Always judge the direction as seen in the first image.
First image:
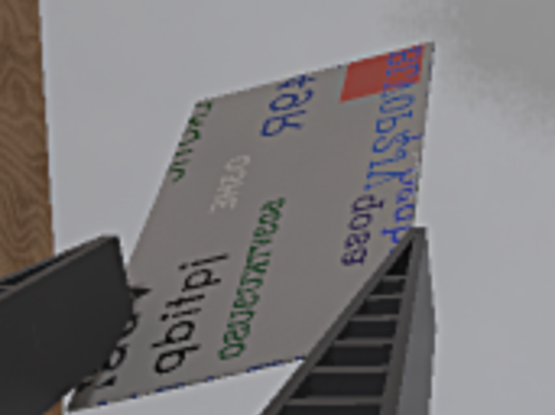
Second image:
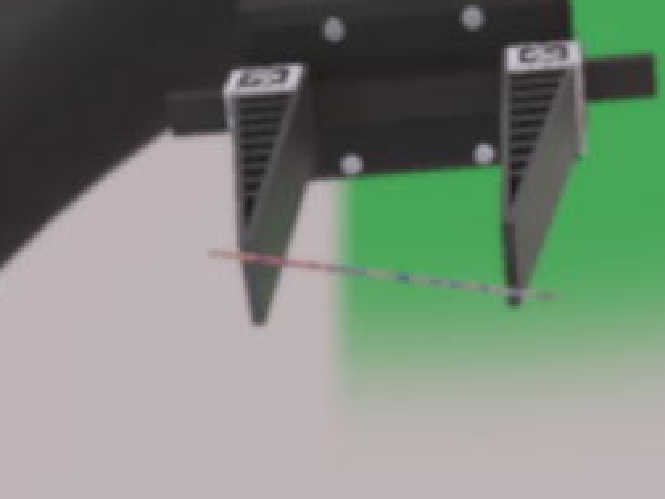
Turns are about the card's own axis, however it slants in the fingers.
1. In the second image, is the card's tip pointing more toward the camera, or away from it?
toward

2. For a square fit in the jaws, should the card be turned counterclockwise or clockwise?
clockwise
